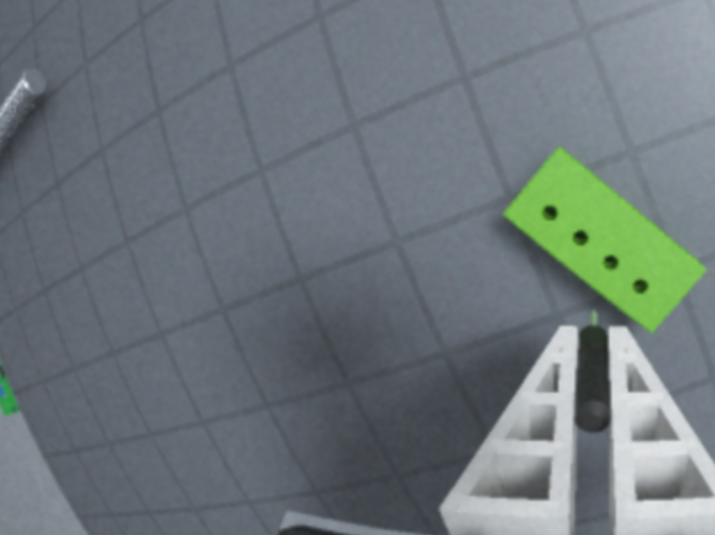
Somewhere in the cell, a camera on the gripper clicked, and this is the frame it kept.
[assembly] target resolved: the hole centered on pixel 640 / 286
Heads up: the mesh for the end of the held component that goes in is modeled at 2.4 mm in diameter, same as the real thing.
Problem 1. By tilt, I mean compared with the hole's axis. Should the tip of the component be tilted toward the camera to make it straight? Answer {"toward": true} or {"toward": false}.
{"toward": false}
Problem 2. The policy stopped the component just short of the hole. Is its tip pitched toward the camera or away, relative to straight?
Its tip is pitched toward the camera.
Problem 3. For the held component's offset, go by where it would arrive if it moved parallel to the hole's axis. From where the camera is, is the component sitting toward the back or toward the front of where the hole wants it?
back
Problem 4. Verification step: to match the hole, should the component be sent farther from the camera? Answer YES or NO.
NO
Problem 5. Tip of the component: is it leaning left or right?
Right.
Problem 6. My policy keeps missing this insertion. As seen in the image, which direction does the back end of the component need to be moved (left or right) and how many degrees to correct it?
Right, 1.6 degrees
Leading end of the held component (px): (593, 310)
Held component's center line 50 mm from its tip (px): (592, 397)
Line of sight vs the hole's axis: 15.6 degrees
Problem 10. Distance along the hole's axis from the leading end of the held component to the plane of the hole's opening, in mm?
Hard to tell at this size: roughly 6 to 24 mm. A closer look would settle it.
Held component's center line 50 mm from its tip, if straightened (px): (596, 381)
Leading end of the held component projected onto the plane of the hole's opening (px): (592, 301)
